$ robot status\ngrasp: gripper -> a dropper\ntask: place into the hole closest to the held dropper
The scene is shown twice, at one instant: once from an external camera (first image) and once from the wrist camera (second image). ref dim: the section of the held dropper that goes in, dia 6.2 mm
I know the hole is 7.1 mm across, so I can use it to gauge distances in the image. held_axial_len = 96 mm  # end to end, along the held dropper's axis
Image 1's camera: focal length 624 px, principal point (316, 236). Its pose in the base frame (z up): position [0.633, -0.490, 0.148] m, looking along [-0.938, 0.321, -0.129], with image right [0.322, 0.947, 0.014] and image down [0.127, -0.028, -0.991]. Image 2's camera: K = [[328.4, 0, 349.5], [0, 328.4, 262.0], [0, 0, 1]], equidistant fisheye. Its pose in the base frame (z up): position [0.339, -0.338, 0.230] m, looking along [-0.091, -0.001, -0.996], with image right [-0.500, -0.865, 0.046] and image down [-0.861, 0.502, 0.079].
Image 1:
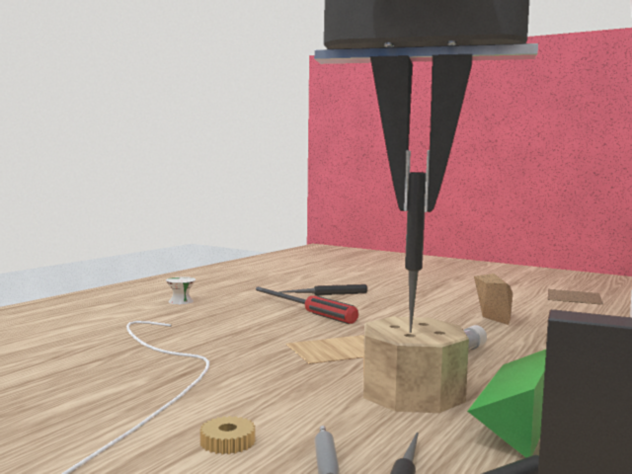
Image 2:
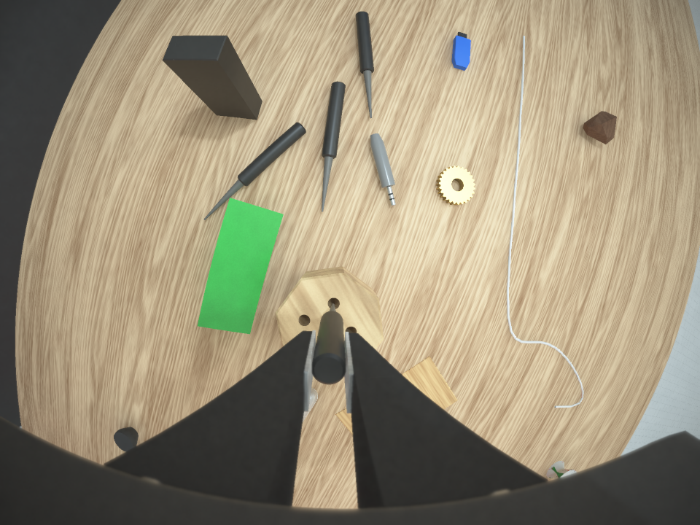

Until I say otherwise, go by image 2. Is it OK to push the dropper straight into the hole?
Yes. It's lined up and straight, so guide it straight in.
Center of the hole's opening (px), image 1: (409, 335)
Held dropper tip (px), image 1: (410, 332)
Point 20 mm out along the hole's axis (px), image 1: (411, 303)
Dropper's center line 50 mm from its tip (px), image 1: (414, 250)
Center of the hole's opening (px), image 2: (333, 303)
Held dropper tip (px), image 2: (333, 304)
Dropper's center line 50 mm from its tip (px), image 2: (331, 328)
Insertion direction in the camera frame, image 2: [-0.05, -0.08, 1.00]
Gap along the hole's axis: 2 mm
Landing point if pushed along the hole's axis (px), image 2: (333, 303)
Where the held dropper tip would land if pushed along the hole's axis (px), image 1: (410, 335)
